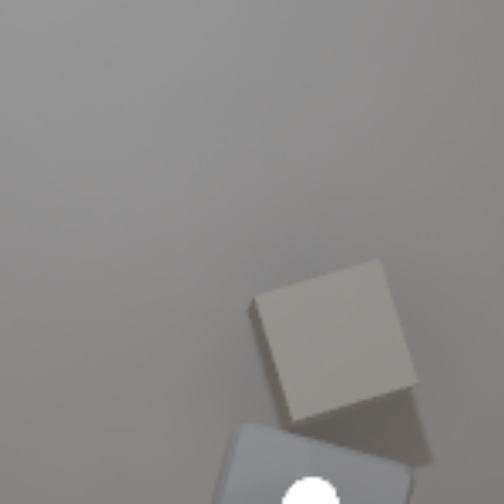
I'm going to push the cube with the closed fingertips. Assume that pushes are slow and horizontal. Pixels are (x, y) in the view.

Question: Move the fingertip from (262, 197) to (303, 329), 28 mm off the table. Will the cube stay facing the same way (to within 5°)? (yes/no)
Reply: no
